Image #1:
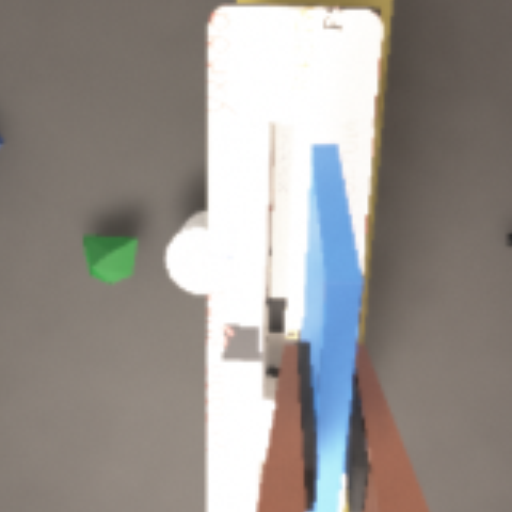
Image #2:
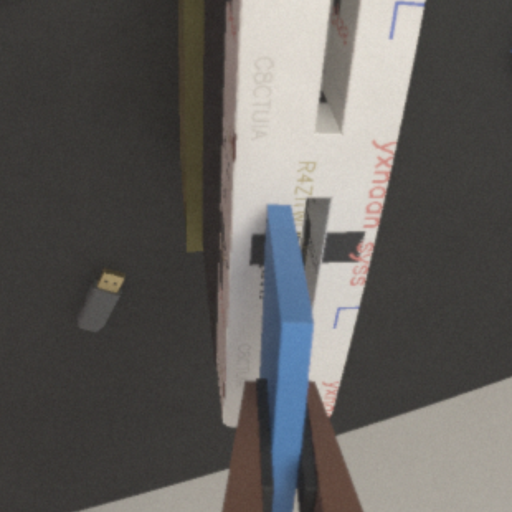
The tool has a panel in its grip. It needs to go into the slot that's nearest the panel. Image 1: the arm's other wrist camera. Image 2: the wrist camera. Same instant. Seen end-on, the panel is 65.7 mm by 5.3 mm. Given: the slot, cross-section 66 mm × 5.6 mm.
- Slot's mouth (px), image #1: (276, 271)
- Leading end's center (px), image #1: (315, 286)
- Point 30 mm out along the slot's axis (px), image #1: (263, 322)
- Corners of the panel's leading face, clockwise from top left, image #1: (310, 142), (338, 142), (319, 400), (297, 400)
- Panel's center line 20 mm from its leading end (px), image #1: (320, 344)
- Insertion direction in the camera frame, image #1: [0.10, -0.37, 0.93]
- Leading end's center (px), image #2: (272, 328)
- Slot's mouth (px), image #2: (303, 302)
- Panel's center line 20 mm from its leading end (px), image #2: (276, 379)
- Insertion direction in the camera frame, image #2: [-0.09, -0.76, 0.64]
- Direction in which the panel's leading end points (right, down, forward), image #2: [0.01, -0.59, 0.81]
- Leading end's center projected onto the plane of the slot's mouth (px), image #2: (267, 303)
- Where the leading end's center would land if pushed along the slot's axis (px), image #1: (316, 273)
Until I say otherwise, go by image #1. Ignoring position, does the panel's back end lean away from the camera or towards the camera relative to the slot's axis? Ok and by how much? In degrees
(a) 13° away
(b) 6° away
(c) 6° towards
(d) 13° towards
a
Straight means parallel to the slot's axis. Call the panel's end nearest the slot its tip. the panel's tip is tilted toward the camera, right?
yes
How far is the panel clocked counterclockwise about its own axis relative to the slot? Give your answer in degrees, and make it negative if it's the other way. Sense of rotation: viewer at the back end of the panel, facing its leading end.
0
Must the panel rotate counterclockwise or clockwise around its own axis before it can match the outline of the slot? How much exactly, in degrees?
0°
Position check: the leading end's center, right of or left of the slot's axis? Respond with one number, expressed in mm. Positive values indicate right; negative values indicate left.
9.0
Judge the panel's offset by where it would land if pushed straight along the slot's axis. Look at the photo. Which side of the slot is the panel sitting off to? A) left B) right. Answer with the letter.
B
